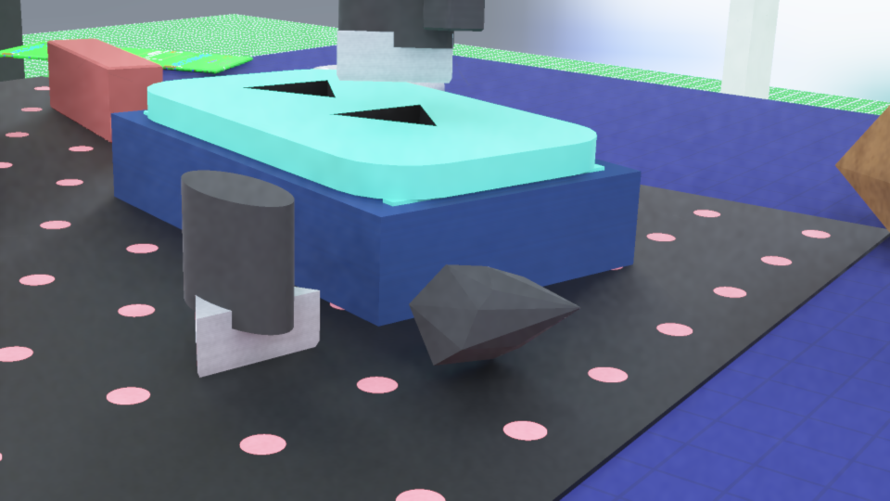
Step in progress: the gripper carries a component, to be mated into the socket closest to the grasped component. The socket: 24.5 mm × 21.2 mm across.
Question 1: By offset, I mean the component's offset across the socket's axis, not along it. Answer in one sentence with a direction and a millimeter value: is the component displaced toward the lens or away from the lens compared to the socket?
It is displaced 3.4 mm toward the lens.

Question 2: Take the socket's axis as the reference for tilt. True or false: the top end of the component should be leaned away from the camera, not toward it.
False
